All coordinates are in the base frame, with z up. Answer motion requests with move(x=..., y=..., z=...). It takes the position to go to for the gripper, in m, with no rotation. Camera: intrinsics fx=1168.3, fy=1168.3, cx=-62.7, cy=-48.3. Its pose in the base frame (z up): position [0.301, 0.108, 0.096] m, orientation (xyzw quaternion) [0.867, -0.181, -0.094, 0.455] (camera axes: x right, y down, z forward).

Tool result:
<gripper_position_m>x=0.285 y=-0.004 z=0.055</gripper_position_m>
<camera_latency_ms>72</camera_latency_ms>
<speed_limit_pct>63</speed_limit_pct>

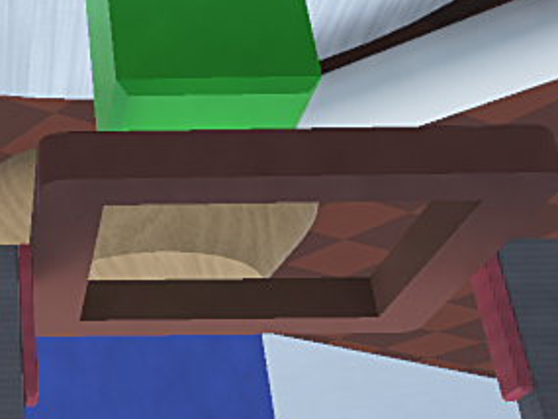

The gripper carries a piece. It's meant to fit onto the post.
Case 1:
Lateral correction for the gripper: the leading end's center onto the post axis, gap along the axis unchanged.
move(x=0.282, y=-0.003, z=0.055)
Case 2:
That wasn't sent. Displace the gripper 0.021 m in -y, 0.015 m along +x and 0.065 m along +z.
move(x=0.300, y=-0.025, z=0.120)
